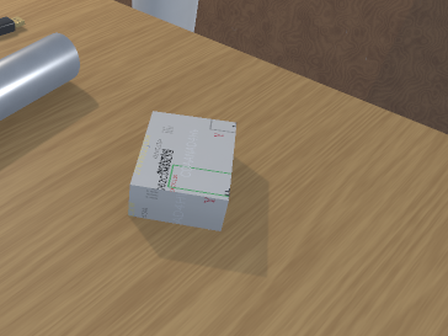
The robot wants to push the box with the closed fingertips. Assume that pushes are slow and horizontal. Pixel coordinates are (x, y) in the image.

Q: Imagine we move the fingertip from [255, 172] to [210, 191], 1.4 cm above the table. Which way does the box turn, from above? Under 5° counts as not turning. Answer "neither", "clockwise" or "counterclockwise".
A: clockwise
